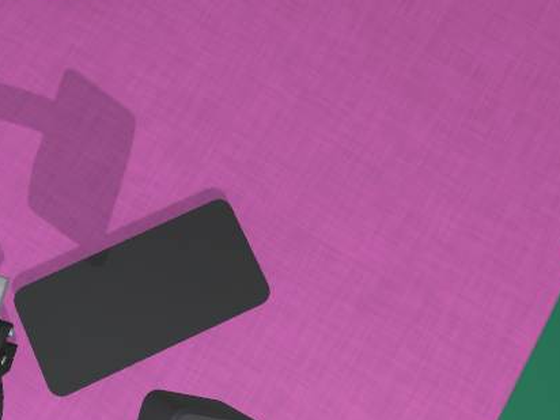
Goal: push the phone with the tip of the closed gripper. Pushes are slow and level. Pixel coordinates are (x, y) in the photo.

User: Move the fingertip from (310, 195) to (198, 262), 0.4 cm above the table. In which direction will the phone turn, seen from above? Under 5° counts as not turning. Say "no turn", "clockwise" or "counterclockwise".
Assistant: no turn
